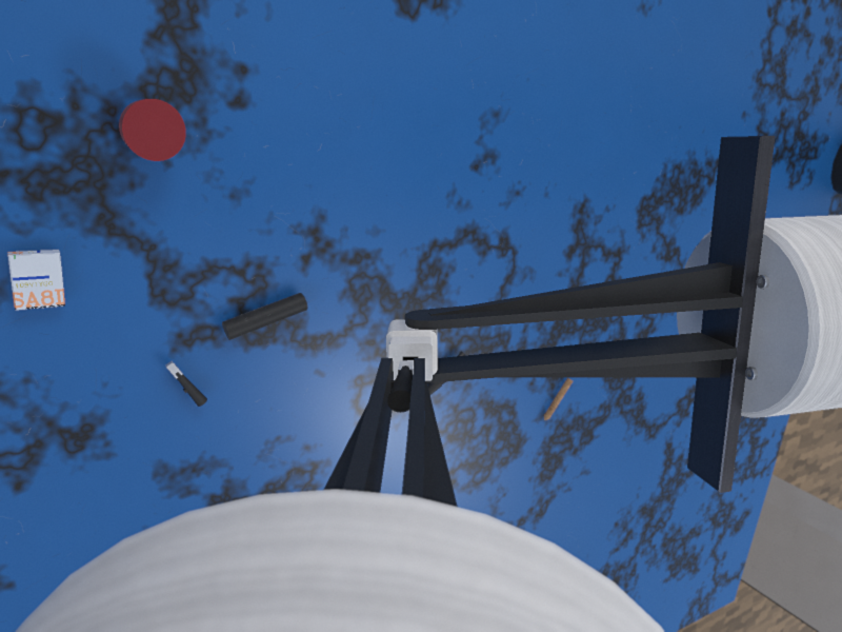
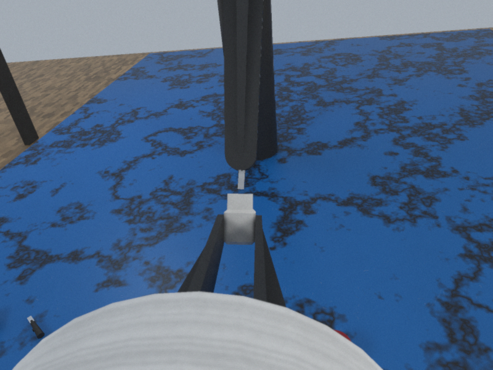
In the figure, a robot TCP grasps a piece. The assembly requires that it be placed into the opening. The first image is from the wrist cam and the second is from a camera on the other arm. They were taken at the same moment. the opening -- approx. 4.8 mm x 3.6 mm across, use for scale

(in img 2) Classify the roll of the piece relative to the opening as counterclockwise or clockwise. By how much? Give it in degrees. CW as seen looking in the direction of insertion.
1° counterclockwise

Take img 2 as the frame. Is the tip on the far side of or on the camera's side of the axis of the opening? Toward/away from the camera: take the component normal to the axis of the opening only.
Far side

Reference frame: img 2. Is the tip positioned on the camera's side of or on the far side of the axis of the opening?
Far side

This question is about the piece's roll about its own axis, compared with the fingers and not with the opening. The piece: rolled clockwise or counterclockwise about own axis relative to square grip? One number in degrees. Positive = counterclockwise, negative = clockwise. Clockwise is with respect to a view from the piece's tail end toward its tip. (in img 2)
+2
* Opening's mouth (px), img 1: (410, 362)
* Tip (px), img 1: (406, 365)
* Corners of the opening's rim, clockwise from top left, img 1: (402, 356), (418, 356), (418, 367), (403, 367)
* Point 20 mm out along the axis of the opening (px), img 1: (407, 385)
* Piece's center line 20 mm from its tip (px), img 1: (403, 385)
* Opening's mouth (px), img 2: (240, 193)
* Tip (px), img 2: (240, 189)
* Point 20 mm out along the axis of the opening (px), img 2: (241, 153)
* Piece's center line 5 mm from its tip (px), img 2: (241, 179)
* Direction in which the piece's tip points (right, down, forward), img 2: [-0.06, 1.00, -0.01]
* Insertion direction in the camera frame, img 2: [-0.02, 1.00, -0.01]
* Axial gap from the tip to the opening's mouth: 2.3 mm
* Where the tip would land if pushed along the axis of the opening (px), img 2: (240, 193)
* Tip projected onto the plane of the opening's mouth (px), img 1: (407, 362)

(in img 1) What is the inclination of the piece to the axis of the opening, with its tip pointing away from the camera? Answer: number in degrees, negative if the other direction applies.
+3
